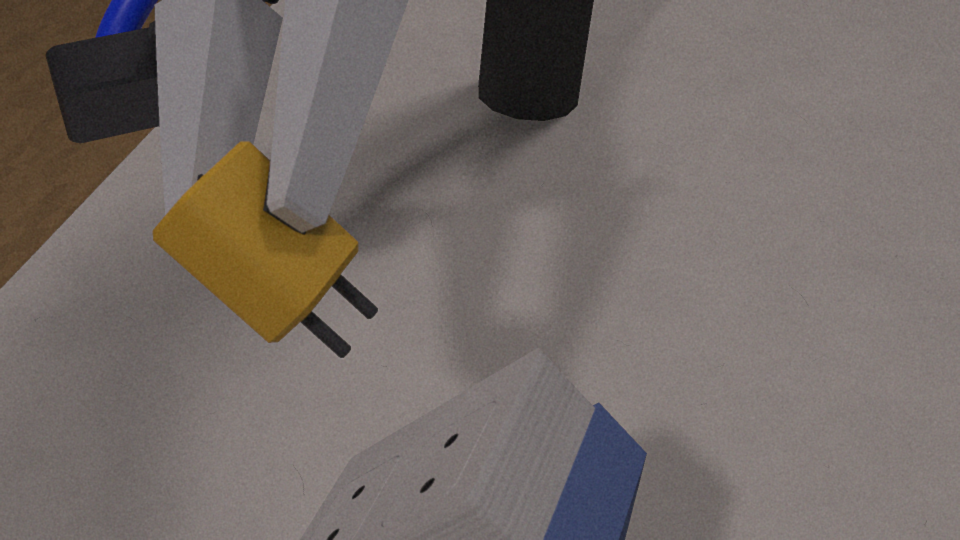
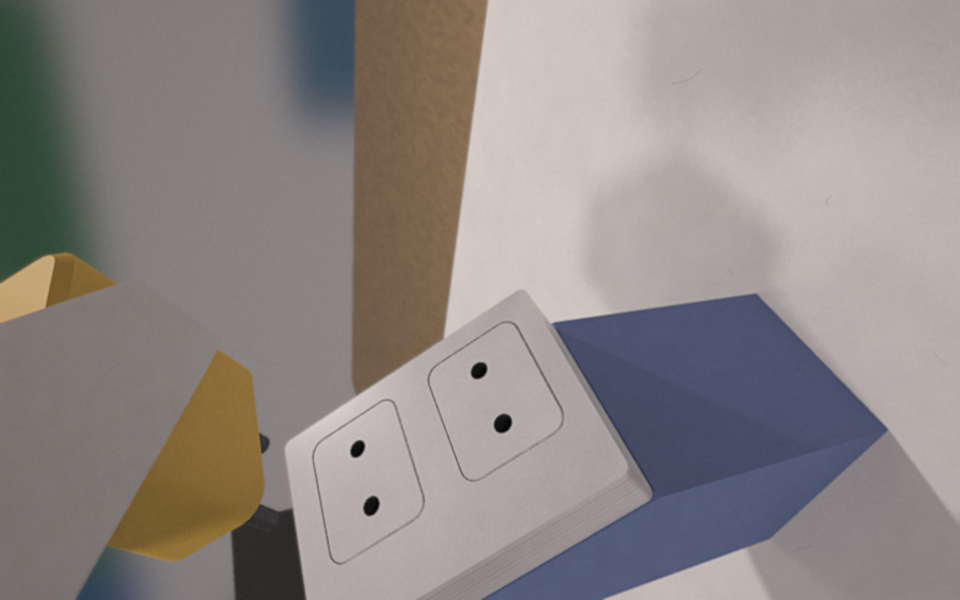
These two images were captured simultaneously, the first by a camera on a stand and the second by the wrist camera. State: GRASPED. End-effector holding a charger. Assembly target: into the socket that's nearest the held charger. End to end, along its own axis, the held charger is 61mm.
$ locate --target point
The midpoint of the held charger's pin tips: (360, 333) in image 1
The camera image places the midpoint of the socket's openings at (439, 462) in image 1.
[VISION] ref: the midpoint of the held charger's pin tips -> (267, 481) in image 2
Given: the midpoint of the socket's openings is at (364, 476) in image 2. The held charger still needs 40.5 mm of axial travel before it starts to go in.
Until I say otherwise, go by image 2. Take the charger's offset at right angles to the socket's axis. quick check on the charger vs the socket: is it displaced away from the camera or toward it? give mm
toward the camera, 9.6 mm
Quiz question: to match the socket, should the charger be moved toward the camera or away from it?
Away from it
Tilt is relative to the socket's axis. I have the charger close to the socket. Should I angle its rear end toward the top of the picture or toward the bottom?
Bottom
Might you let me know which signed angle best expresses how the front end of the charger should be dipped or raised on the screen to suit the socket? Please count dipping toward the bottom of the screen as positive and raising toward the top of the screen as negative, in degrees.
-3.2°
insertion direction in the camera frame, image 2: [0.44, 0.49, 0.75]
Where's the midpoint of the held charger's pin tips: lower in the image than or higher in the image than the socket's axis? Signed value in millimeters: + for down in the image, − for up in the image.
+9.7
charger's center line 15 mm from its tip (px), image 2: (219, 459)
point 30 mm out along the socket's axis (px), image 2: (293, 444)
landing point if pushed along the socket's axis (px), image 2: (374, 520)
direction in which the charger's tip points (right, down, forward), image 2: [0.37, 0.54, 0.76]
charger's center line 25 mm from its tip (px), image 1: (295, 274)
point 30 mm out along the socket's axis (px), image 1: (366, 389)
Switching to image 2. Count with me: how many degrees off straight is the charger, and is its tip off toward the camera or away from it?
3.1 degrees, away from the camera.
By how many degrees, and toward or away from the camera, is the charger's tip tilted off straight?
3.1 degrees, away from the camera.
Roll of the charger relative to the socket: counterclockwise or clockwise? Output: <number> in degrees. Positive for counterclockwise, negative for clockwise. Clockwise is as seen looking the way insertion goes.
+0.2
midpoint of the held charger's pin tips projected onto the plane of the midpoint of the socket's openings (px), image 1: (456, 430)
